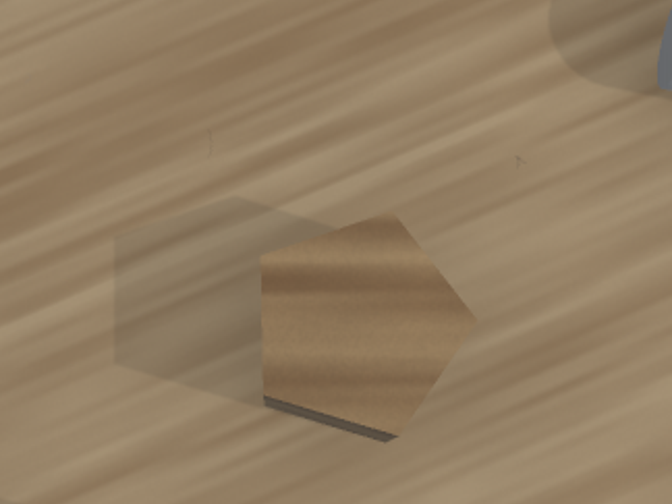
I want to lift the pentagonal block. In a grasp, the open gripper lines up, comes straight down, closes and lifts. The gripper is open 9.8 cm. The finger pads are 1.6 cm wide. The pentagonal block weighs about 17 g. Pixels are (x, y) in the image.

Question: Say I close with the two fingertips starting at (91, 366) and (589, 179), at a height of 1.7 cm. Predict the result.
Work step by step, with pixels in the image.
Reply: Way in: clear.
The fingers overlap it by 1.1 cm from their tips.
Width at the pads: 3.1 cm
Once gripped, the pads press on it about 20° from head-on.
Weight: about 17 g
Center of mass: (353, 333), 1.2 cm horizontally from the middle of where it's gripped
The pads can hold that.
Answer: It's held firmly, and lifts cleanly.
